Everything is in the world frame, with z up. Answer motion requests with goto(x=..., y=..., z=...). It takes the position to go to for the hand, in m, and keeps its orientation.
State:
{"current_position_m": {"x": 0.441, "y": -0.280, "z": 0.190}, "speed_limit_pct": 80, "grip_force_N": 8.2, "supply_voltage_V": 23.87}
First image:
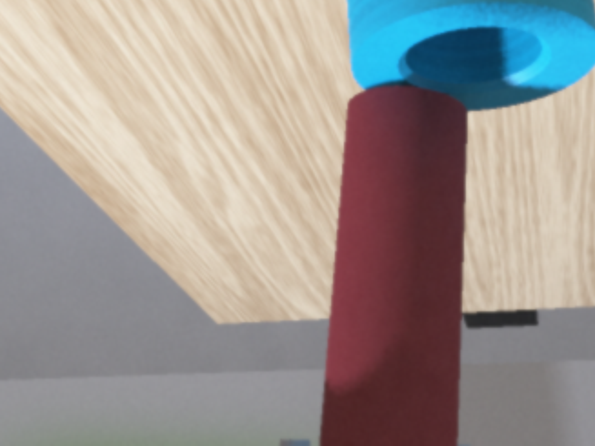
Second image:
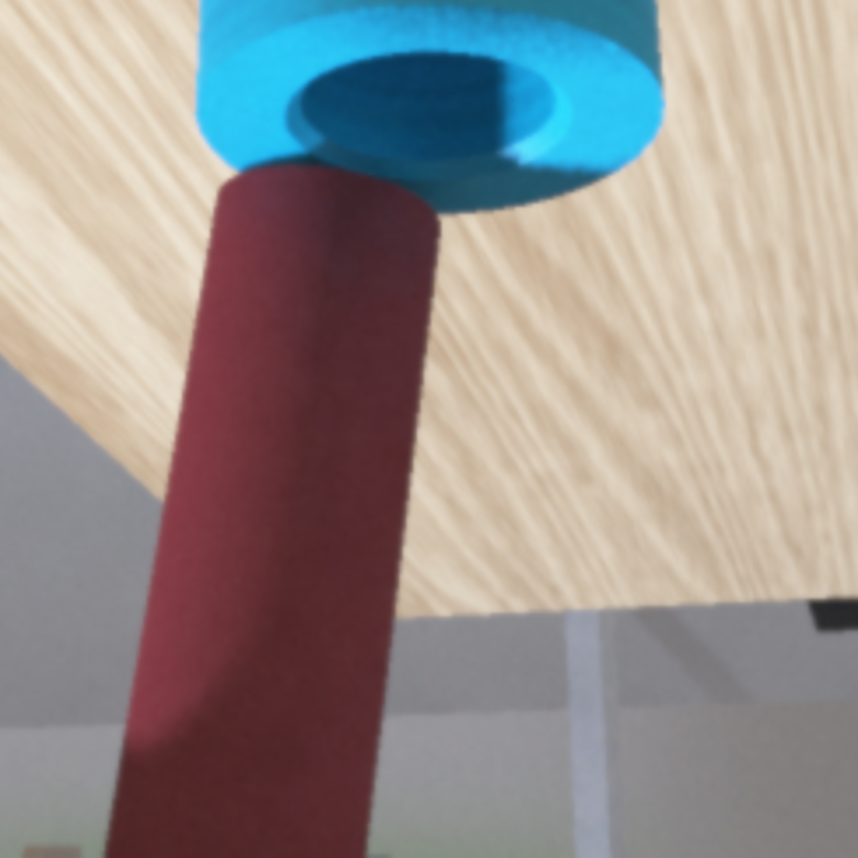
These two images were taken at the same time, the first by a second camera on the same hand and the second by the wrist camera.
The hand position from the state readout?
{"x": 0.441, "y": -0.280, "z": 0.190}
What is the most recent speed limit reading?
80%
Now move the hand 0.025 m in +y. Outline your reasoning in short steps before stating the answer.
Now at {"x": 0.441, "y": -0.280, "z": 0.190}
Move by {"x": 0.000, "y": 0.025, "z": 0.000}
x: 0.441 + 0.000 = 0.441
y: -0.280 + 0.025 = -0.255
z: 0.190 + 0.000 = 0.190
Answer: goto(x=0.441, y=-0.255, z=0.190)
